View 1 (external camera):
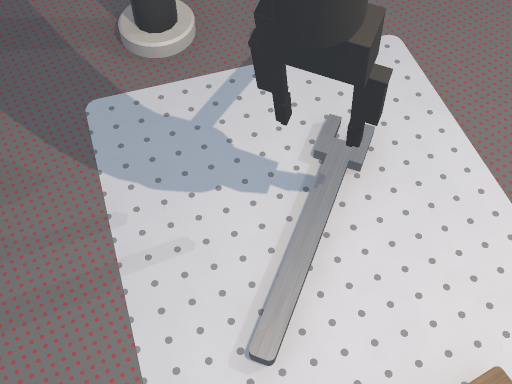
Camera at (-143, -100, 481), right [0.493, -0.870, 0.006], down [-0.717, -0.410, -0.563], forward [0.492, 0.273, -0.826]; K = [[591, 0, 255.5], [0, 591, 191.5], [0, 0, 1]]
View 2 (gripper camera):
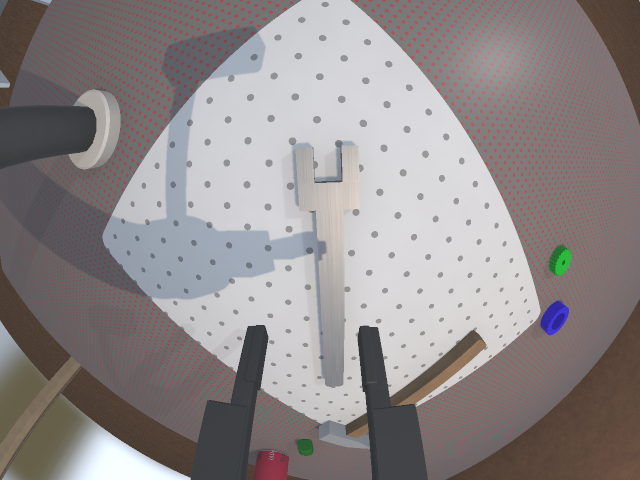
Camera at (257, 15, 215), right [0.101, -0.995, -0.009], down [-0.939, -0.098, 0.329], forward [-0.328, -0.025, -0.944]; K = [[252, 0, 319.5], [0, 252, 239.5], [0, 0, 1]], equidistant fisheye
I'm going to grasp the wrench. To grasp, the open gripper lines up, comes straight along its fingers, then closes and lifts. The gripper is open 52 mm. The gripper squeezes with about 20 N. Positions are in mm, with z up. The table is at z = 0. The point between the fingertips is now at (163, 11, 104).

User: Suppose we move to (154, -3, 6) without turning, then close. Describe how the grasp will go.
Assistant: It's held firmly, and lifts cleanly.

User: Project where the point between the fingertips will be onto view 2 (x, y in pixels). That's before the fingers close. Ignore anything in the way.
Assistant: (330, 271)

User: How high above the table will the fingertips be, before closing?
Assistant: 6 mm
